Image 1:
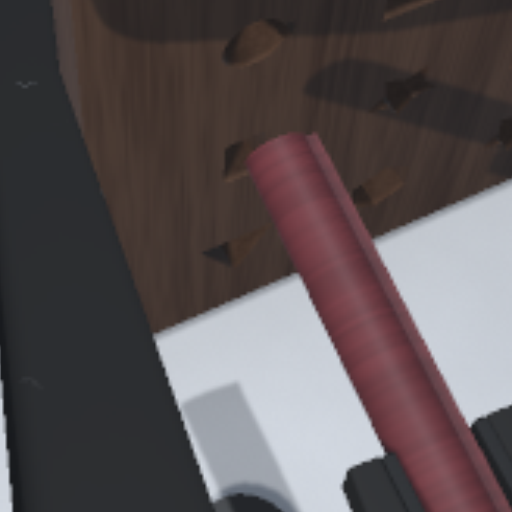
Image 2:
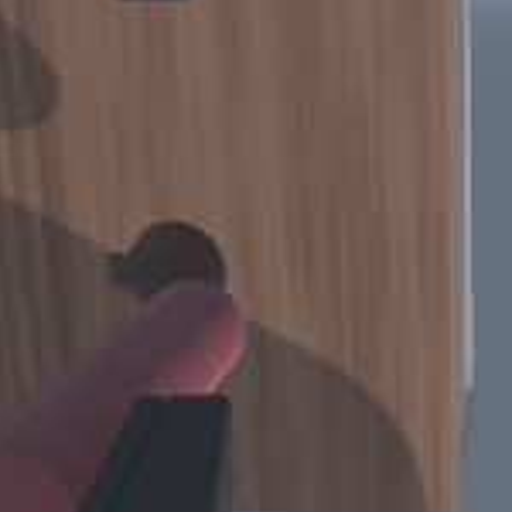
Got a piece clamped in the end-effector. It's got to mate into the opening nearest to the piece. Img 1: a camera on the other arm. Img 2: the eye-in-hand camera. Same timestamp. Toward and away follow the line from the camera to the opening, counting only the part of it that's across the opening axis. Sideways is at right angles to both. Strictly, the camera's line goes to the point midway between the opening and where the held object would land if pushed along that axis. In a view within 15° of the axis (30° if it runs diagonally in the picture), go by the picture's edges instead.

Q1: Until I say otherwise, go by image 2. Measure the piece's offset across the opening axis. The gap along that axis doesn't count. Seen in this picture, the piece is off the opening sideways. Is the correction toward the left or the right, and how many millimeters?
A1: Toward the left, 7.1 mm
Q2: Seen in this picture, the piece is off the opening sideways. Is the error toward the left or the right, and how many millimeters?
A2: Toward the right, 7.1 mm
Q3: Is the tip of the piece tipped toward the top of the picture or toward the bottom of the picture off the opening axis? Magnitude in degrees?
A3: 7° down
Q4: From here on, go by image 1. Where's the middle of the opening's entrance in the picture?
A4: [254, 43]
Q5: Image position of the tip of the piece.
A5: [275, 150]
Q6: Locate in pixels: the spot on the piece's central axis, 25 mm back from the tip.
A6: [341, 282]
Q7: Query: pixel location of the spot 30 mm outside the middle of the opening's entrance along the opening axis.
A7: [337, 175]
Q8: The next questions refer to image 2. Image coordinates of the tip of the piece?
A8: [194, 330]
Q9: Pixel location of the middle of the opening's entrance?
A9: [175, 271]
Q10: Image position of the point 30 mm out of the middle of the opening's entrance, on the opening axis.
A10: [111, 351]
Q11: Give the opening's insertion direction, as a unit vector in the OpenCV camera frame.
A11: [0.07, -0.41, 0.91]
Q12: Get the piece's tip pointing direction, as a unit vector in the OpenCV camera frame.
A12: [0.03, -0.29, 0.96]
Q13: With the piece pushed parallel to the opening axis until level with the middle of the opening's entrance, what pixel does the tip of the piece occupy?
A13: [233, 274]
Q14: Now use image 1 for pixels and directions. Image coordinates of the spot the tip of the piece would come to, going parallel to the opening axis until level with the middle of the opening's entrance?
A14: [218, 56]
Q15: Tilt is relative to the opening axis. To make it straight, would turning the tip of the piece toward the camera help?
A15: No
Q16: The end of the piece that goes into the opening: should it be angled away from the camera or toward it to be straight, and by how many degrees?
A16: Away from the camera, 6°
